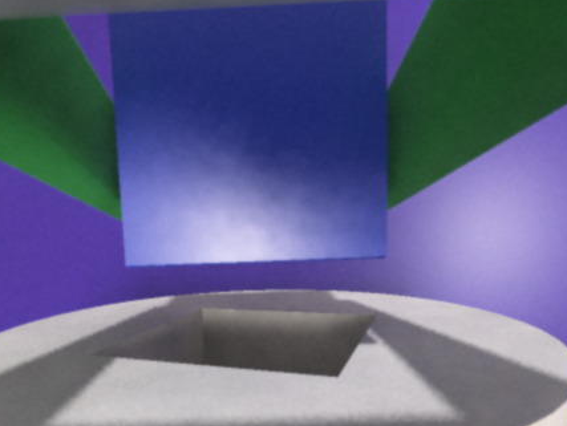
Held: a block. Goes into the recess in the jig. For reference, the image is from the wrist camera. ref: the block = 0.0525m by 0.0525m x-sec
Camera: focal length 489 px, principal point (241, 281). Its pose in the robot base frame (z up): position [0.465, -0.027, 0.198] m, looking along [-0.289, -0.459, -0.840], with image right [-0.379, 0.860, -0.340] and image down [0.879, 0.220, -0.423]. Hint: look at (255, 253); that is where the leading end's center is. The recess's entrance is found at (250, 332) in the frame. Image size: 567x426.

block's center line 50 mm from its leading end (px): (247, 46)
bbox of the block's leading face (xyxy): [129, 243, 383, 268]
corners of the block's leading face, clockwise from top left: (129, 268), (171, 250), (339, 243), (383, 258)
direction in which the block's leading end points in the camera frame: [0.04, 0.99, 0.13]
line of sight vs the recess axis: 76°
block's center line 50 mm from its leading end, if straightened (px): (247, 46)
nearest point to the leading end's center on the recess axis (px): (247, 255)
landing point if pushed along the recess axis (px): (257, 328)

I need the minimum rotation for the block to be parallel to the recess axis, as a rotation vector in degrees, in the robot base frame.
[0, 0, 0]

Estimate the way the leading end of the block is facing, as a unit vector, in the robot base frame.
[0.82, 0.19, -0.54]

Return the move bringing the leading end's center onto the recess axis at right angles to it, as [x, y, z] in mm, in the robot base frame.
[2.8, 0.6, 4.4]

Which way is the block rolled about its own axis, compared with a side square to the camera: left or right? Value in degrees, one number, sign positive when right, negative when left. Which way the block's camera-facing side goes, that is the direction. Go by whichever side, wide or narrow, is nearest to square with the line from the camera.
0

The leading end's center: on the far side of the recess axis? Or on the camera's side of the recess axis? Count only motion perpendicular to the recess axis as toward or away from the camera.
far side

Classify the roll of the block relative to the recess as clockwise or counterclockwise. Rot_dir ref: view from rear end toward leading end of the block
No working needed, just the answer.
counterclockwise

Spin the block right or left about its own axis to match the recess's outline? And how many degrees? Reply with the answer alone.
left, 21°
